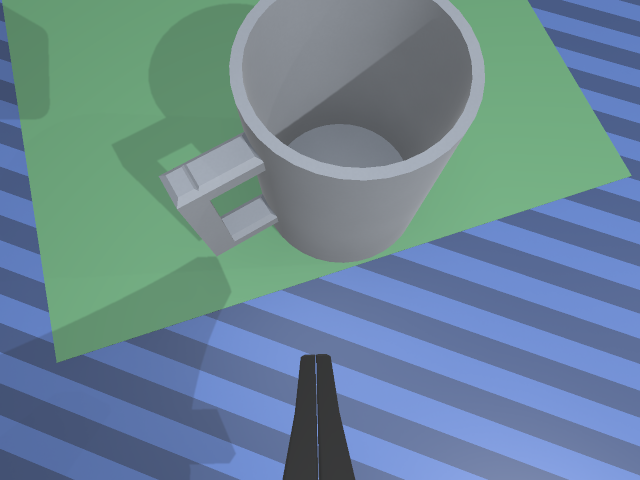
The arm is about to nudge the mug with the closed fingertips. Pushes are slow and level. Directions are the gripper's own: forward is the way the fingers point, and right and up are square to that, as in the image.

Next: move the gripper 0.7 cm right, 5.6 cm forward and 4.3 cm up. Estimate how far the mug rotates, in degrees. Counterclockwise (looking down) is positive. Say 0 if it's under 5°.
0

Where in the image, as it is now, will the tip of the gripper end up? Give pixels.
(332, 129)

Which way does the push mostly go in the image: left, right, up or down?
up

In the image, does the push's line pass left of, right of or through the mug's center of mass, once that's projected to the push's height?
Through it

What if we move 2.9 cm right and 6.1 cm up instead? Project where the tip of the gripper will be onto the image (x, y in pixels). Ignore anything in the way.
(469, 147)
